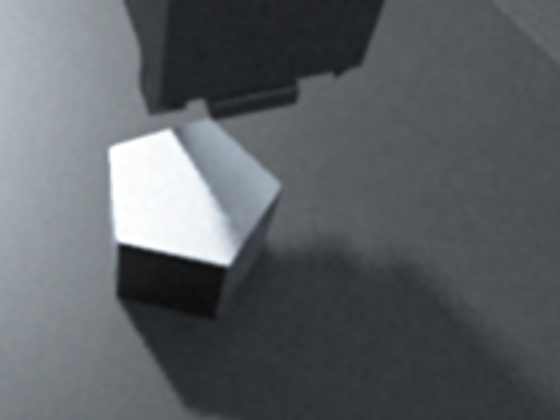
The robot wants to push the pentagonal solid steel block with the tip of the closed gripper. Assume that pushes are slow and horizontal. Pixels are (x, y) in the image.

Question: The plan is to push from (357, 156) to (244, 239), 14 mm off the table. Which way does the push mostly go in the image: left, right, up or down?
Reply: left

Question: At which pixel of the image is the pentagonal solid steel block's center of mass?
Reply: (184, 221)

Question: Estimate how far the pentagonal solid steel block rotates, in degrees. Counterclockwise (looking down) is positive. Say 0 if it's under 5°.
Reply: -23
